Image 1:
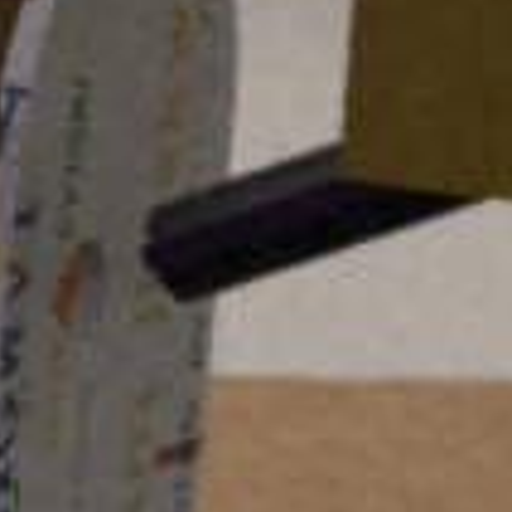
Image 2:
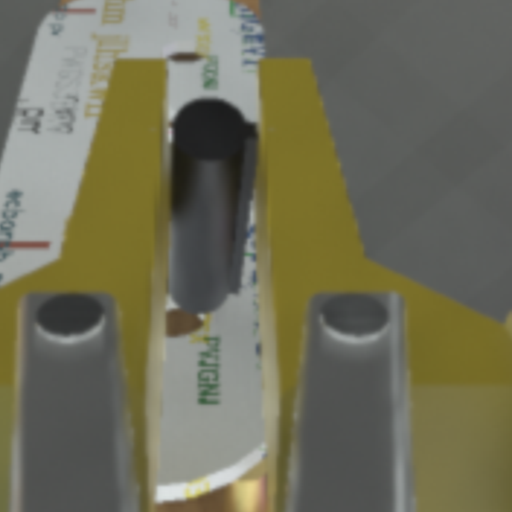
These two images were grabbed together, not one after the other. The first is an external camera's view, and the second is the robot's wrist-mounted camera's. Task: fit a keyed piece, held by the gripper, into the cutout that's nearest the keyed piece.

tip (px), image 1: (172, 254)
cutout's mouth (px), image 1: (84, 291)
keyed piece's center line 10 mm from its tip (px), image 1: (294, 211)
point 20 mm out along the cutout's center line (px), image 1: (341, 331)
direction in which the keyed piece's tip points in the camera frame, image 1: [-0.89, 0.34, 0.32]
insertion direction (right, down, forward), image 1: [-0.95, -0.10, 0.31]
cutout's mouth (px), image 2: (173, 315)
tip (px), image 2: (199, 286)
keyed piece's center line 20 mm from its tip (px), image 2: (204, 202)
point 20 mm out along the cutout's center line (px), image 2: (171, 182)
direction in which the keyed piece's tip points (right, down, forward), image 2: [-0.04, 0.56, 0.83]
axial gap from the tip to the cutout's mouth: 7.8 mm
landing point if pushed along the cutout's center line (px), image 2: (199, 336)
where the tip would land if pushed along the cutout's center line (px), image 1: (72, 239)

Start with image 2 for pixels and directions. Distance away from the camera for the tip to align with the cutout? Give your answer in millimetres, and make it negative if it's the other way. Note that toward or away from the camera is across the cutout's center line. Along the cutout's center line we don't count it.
4.2

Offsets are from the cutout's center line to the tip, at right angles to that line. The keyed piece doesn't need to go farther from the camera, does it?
Yes, it does.

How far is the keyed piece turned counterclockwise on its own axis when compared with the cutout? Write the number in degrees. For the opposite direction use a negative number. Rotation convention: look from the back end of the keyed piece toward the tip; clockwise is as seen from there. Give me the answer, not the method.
0

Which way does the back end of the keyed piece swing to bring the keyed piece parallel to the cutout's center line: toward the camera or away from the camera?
away

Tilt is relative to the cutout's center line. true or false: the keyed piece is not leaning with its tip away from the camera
false

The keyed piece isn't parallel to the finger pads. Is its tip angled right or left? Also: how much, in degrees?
2 deg left

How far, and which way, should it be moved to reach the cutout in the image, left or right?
3.1 mm left

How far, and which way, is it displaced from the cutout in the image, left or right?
3.1 mm right

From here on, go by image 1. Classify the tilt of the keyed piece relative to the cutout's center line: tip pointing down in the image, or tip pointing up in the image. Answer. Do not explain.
down
